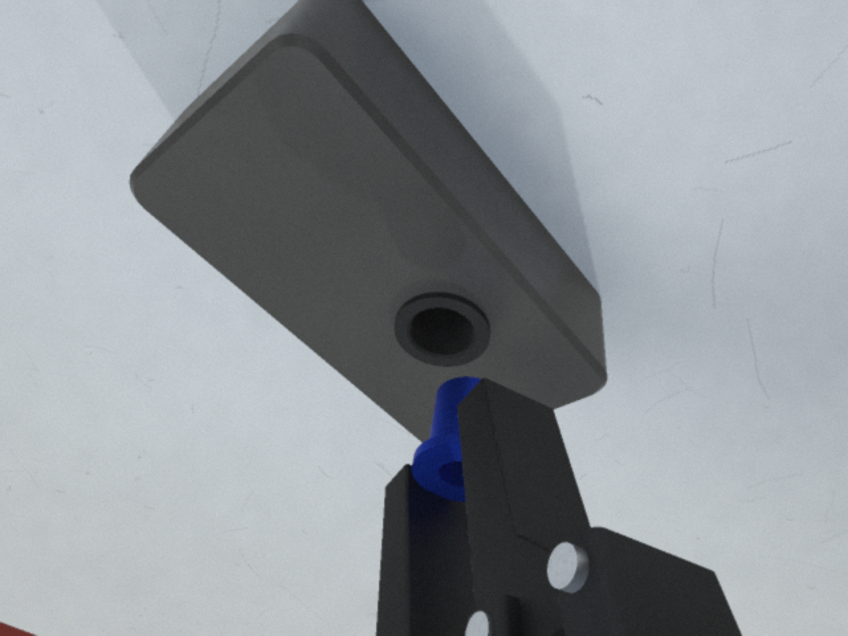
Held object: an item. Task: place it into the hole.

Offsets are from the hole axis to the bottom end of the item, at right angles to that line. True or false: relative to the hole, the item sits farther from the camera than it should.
True
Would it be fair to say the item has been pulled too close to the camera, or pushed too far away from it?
pushed
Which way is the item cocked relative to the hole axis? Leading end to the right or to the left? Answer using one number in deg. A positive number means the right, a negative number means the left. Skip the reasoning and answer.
0.0
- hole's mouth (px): (441, 333)
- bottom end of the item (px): (469, 399)
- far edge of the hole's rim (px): (439, 356)
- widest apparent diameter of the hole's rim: 66 px
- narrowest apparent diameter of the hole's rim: 46 px
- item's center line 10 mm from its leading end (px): (464, 443)
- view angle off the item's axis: 49.9°
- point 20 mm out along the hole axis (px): (427, 415)
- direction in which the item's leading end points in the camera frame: [0.14, -0.68, 0.72]
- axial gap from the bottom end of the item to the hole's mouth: 11.5 mm
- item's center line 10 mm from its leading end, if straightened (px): (464, 443)
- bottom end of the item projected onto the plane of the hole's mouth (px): (474, 354)
